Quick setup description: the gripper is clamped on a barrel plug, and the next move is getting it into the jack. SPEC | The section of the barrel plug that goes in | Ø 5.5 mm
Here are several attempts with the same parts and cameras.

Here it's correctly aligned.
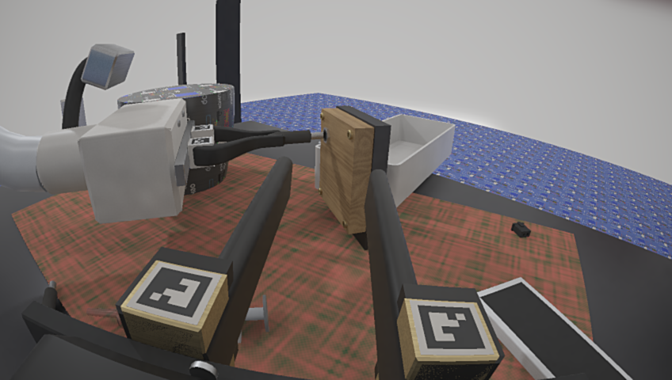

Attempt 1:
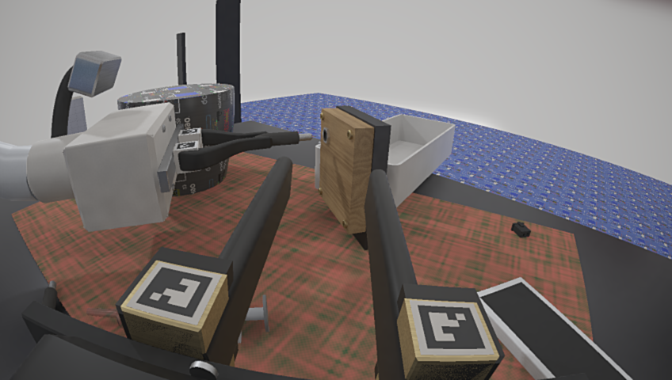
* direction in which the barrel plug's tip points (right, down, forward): [0.94, -0.10, 0.33]

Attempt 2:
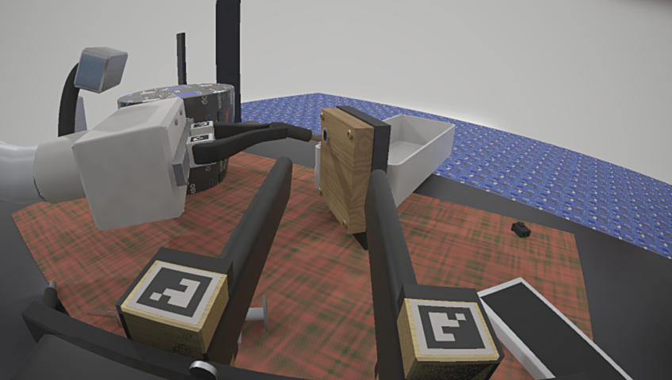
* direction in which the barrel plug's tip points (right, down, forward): [0.78, 0.12, 0.62]

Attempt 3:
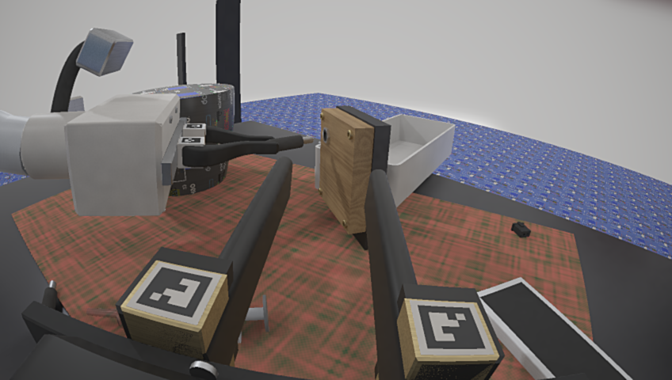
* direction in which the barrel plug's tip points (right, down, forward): [0.79, -0.21, 0.58]

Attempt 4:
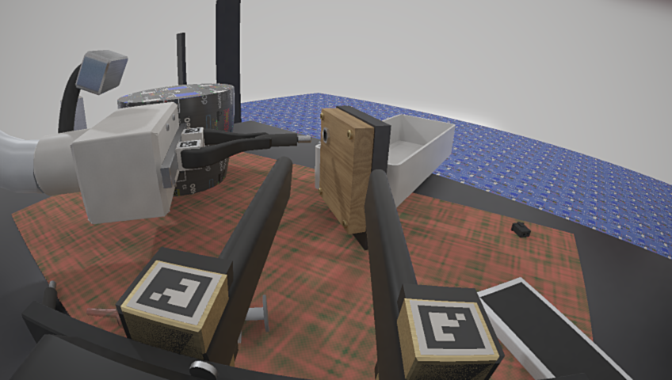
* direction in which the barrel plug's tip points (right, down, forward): [0.99, -0.04, 0.13]

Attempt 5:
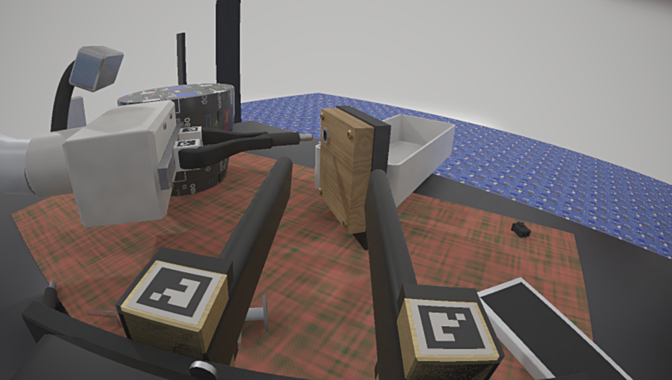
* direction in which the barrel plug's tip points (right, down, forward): [0.94, -0.11, 0.33]

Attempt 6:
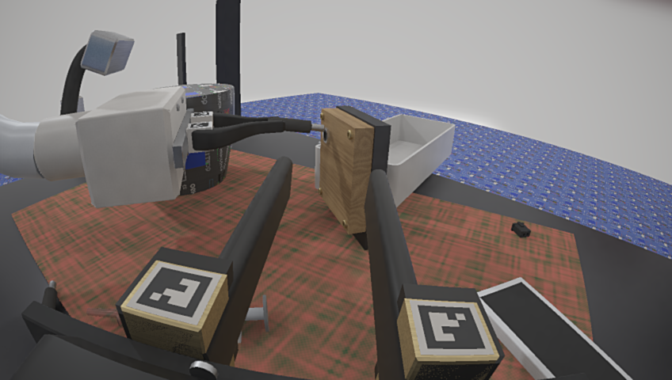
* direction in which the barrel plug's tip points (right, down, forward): [0.96, 0.06, 0.28]
